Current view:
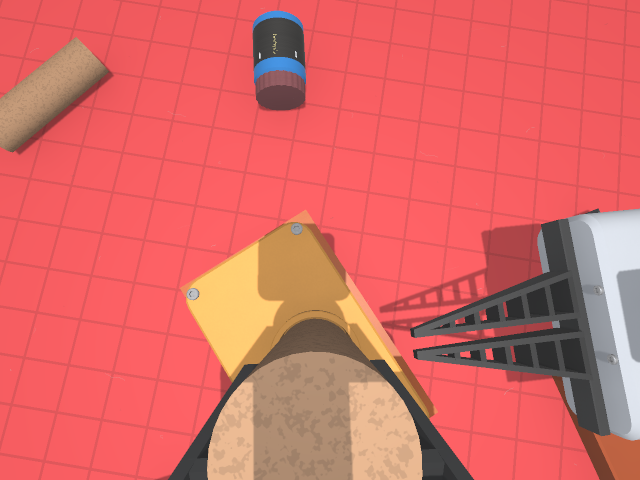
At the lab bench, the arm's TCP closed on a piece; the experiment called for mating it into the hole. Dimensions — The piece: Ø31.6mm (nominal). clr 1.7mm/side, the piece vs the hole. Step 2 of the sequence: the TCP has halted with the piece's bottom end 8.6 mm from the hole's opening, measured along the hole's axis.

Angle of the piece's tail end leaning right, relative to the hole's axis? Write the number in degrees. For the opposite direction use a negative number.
0
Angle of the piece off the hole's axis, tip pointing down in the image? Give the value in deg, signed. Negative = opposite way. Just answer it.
0
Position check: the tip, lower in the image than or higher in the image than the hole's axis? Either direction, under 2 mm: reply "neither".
neither
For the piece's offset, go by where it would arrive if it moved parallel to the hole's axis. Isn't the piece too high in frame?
Yes
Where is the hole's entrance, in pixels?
[315, 358]
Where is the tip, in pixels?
[315, 358]
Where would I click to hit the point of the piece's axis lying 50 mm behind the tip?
[315, 385]
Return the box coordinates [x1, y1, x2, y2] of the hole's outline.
[275, 317, 356, 400]
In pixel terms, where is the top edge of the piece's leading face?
[315, 318]
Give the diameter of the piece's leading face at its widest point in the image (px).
80 px
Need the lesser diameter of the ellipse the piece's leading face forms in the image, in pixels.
77 px
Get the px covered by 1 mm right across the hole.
2.3
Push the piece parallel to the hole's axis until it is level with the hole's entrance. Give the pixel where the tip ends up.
[315, 355]
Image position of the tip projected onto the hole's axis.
[315, 361]
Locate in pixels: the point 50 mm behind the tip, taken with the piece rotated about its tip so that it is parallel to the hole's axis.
[316, 385]
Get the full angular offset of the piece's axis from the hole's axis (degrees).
0°
